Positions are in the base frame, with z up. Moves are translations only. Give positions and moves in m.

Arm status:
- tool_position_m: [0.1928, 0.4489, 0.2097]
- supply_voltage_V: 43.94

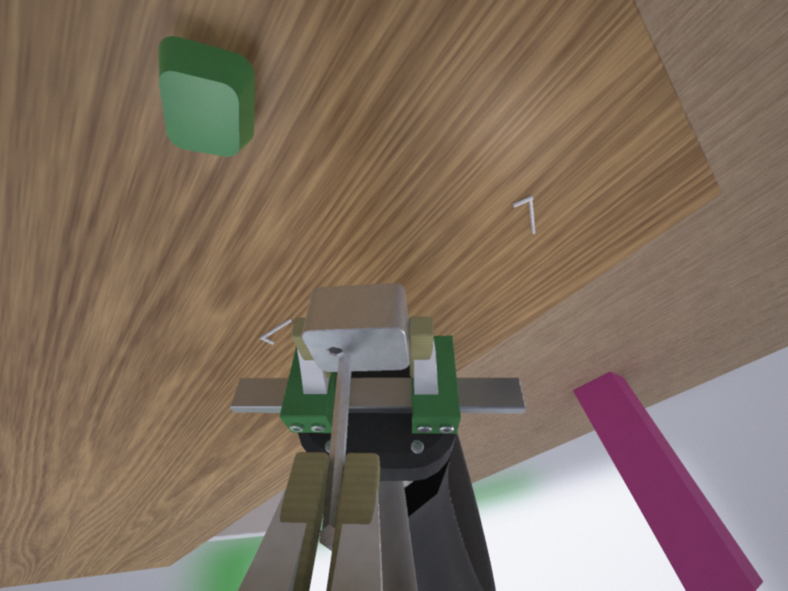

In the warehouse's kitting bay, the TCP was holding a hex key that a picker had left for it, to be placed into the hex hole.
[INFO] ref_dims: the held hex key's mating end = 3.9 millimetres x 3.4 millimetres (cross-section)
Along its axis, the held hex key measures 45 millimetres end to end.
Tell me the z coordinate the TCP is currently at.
0.2097 m
